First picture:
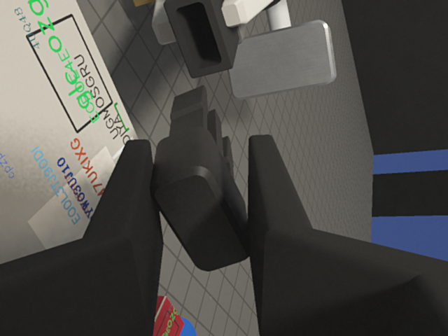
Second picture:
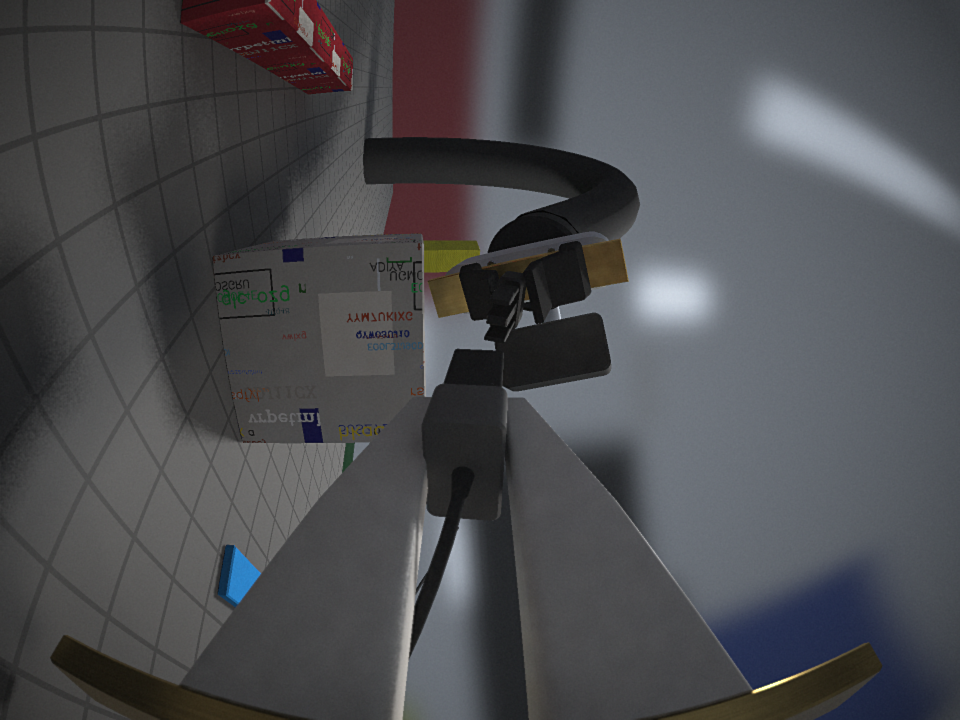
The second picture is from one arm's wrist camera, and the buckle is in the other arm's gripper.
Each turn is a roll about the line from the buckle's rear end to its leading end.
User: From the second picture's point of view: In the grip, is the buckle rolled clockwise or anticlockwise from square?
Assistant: Clockwise
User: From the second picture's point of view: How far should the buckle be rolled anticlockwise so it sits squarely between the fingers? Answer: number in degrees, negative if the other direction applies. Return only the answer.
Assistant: 21
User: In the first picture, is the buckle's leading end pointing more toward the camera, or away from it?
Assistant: Away
